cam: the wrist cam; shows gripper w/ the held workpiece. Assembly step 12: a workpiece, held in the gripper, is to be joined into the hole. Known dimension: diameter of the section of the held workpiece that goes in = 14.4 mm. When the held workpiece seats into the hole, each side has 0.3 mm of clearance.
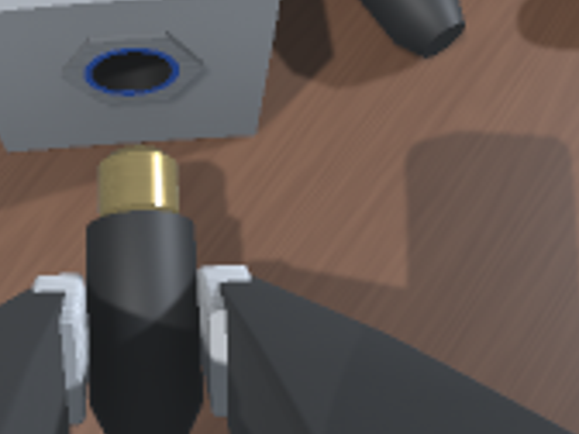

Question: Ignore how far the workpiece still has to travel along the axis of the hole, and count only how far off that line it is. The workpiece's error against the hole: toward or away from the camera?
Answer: Away
